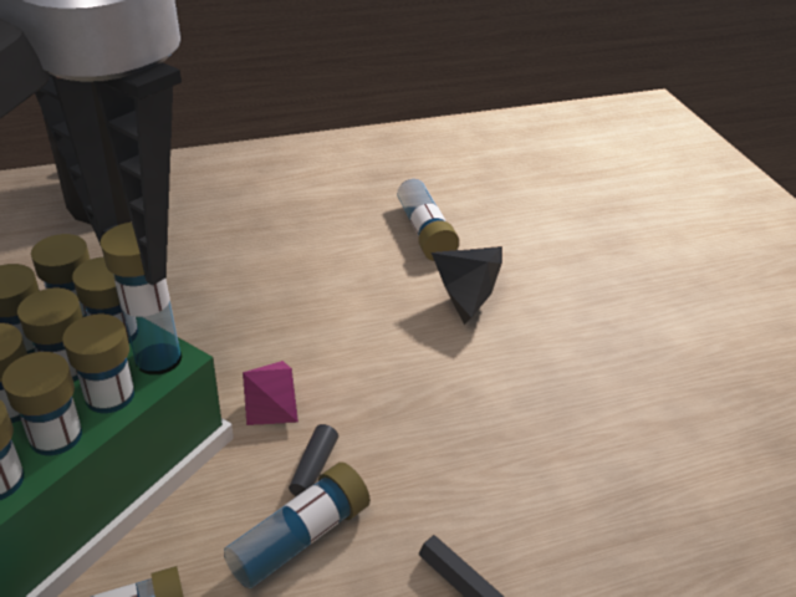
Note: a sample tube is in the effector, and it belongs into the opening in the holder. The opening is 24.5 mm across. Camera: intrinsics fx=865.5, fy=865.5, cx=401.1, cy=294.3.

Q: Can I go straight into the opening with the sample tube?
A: No. Tilt the sample tube's back end 2.1 deg towards the camera, pivoting on its leading end. Then slide it straight in.
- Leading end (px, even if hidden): [157, 356]
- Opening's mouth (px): [158, 359]
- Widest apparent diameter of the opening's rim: 48 px
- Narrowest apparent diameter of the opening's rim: 31 px
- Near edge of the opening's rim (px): [161, 374]
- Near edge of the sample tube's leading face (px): [160, 370]
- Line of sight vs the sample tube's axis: 49.4 deg
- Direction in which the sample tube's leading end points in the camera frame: [-0.01, 0.79, 0.62]
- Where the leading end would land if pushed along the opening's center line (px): [158, 359]
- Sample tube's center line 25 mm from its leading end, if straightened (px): [151, 321]
